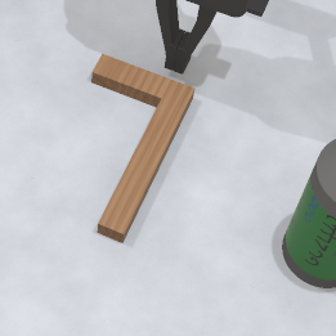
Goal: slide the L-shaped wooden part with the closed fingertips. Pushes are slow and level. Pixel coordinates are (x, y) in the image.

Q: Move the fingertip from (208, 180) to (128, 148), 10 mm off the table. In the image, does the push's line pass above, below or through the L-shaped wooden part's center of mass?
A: Below it

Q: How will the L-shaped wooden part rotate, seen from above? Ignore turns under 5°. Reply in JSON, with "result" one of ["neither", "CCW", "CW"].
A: {"result": "CW"}
